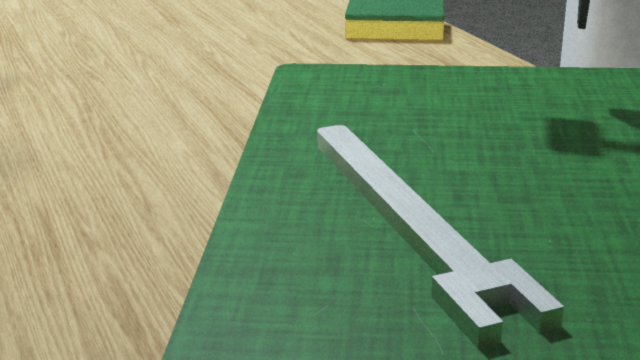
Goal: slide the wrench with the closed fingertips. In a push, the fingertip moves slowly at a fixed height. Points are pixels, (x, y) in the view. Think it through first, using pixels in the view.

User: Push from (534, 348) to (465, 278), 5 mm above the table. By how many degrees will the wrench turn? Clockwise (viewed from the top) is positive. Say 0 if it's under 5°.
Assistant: Center of mass: (415, 221)
Looking along the push, its line passes 2 mm left of the center of mass.
That leaves almost no lever to turn it.
Answer: 0
